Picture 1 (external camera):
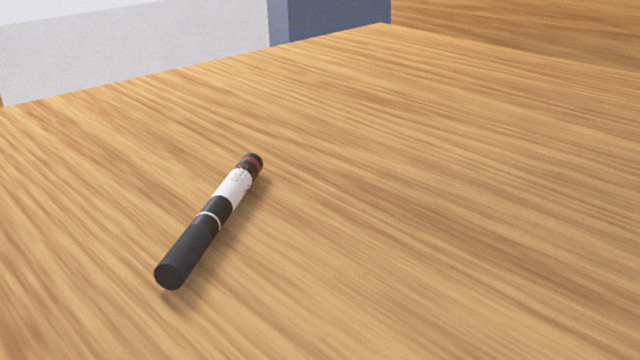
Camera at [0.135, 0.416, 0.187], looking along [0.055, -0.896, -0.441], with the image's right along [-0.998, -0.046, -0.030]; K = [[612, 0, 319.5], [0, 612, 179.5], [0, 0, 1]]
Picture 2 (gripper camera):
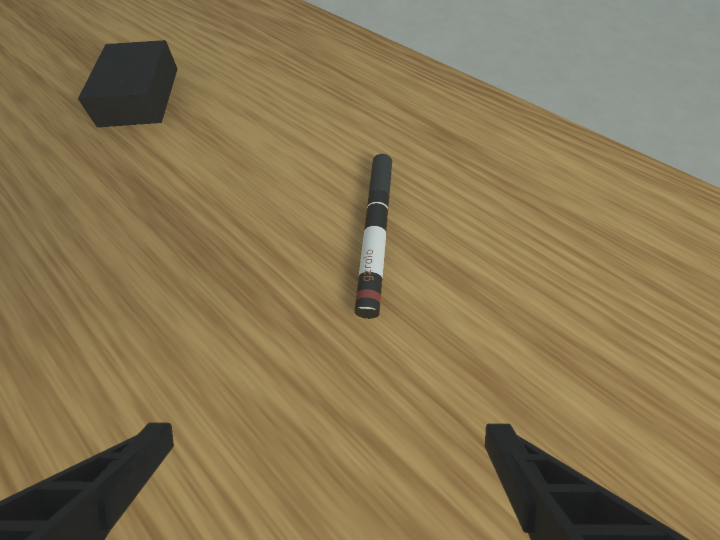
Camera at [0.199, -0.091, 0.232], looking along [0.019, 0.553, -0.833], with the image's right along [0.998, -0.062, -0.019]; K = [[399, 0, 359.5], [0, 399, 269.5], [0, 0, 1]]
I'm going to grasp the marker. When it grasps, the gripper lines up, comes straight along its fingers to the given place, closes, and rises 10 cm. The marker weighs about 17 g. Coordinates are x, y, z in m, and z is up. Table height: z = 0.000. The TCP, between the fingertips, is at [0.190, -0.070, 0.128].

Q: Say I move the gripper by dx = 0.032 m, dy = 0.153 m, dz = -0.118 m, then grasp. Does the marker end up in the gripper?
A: Yes.

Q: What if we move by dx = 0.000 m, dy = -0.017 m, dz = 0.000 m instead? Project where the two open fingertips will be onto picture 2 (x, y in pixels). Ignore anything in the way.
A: [158, 516] and [503, 518]

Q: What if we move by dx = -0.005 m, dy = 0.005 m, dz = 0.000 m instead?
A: [156, 416] and [459, 416]

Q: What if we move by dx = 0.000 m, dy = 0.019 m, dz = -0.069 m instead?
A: [249, 421] and [434, 421]
